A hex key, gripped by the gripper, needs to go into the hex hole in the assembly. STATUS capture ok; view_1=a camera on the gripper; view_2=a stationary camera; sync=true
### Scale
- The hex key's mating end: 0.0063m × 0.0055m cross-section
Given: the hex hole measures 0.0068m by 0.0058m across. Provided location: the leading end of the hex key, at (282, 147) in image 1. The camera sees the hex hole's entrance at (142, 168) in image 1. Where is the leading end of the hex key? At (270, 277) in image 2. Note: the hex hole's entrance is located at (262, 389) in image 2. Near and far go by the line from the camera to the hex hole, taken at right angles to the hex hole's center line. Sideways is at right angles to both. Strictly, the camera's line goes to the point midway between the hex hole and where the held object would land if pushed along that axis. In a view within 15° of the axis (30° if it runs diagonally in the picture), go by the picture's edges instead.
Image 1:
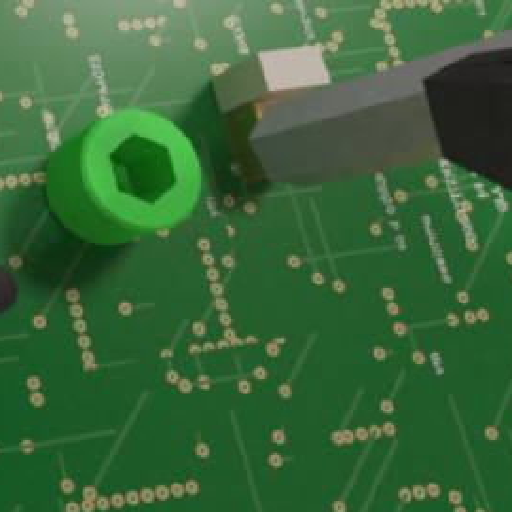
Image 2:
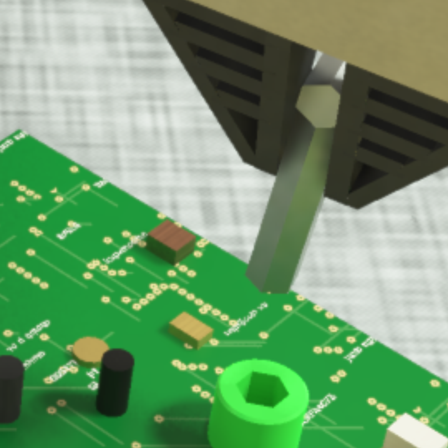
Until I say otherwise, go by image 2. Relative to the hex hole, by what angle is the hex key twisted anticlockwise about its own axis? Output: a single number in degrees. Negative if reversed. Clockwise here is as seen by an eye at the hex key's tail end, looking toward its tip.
16

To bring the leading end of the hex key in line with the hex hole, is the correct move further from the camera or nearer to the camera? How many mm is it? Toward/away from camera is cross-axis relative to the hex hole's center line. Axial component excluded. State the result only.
2.2 mm further

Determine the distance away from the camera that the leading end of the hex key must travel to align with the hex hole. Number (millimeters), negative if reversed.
2.2

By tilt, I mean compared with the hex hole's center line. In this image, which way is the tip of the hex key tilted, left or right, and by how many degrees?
Left, 5 degrees

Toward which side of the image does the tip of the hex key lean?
Left

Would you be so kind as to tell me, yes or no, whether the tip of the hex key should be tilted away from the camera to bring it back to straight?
No
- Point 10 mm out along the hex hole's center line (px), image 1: (201, 142)
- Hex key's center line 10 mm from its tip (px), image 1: (400, 117)
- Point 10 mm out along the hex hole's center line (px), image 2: (274, 330)
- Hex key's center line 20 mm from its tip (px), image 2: (309, 159)
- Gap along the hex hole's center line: 20.1 mm
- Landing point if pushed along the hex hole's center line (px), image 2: (246, 398)
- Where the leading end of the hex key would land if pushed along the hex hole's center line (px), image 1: (146, 199)

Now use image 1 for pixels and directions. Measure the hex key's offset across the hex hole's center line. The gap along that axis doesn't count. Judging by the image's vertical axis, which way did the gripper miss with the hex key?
Down

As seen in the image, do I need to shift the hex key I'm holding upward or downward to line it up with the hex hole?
upward
